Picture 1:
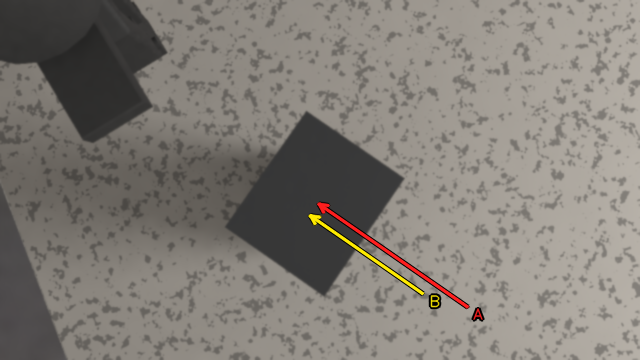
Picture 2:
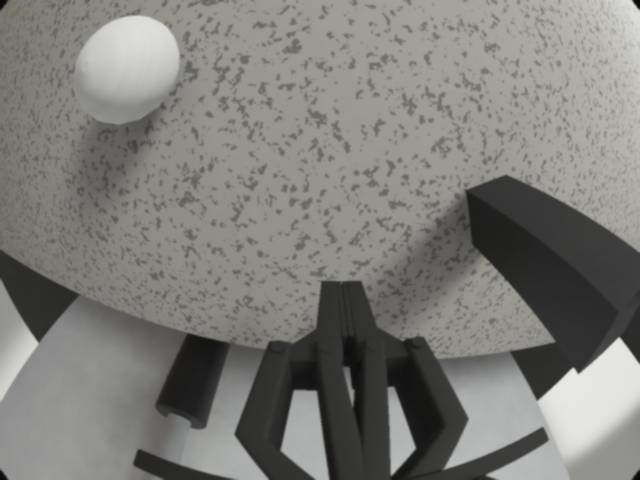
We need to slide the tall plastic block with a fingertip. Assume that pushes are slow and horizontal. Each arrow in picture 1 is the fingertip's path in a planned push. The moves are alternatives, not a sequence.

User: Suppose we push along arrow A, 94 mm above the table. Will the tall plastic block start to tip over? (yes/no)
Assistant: yes

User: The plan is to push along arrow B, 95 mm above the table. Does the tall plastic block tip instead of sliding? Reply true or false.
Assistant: true
